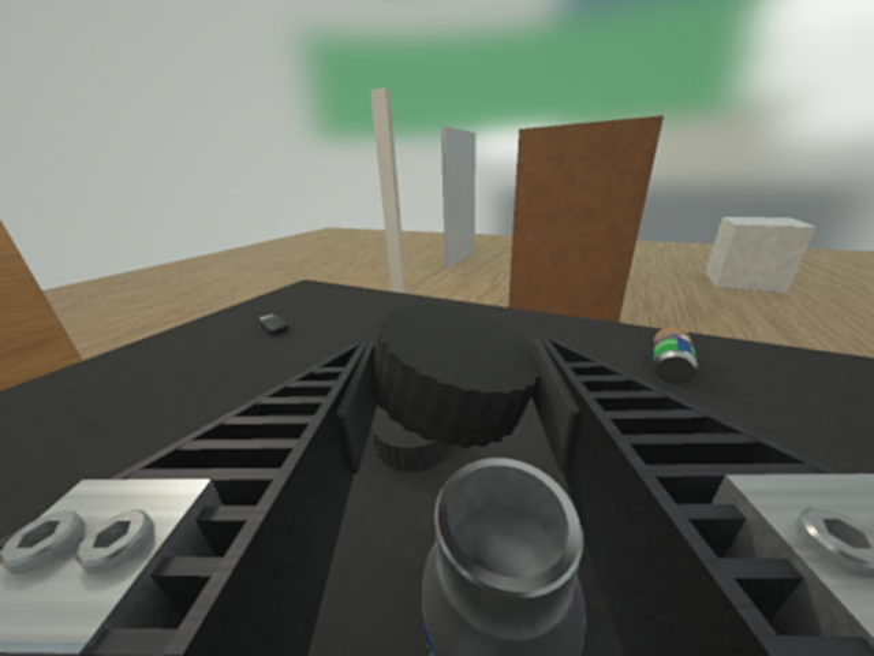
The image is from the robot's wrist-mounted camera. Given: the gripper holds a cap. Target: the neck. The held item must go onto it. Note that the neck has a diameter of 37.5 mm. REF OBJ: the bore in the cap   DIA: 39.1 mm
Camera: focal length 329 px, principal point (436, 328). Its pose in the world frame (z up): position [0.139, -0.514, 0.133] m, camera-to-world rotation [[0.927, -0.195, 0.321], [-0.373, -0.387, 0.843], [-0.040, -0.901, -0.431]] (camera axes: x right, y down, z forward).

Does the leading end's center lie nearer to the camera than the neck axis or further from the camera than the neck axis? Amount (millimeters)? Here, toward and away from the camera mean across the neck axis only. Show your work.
Leading end at (446, 387), neck at (506, 512)
Gap along the axis ≈ 25.6 mm
Pushed straight on, it lands at (448, 453)
Its miss has a component of 54.2 px further from the camera
Scale that way ≈ 2.92 px/mm
Offset = 54.2 / 2.92 = 18.6 mm
=> 18.6 mm further

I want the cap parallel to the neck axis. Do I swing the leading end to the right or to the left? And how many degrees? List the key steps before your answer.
Leading end at (446, 387)
10 mm back along its center line: (455, 358)
If it were straight, that would be at (445, 357)
The difference has a component of 10.0 px to the right
At about 3.68 px/mm, that's 10.0 / 3.68 = 2.7 mm
Its tail end leans asin(2.7 / 10) = 16° that way, so its leading end points to the left
=> 16° right

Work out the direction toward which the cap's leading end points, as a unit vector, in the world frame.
[-0.24, 0.12, -0.96]

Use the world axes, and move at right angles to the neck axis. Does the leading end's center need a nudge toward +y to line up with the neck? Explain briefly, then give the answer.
Move to the right ≈ 16.5 mm, along [0.88, -0.48, 0.00]
Move further from the camera ≈ -18.5 mm, along [0.48, 0.88, 0.00]
y: 16.5 × -0.48 + -18.5 × 0.88 = -24.2 mm
=> No

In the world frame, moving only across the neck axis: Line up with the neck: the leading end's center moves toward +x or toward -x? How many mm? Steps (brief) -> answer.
Move to the right ≈ 16.5 mm, along [0.88, -0.48, 0.00]
Move further from the camera ≈ -18.5 mm, along [0.48, 0.88, 0.00]
x: 16.5 × 0.88 + -18.5 × 0.48 = 5.6 mm
=> 5.6 mm +x

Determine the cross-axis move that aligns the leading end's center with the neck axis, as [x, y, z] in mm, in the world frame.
[5.7, -24.2, 0.0]

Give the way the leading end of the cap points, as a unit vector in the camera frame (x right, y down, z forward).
[-0.23, 0.87, 0.44]
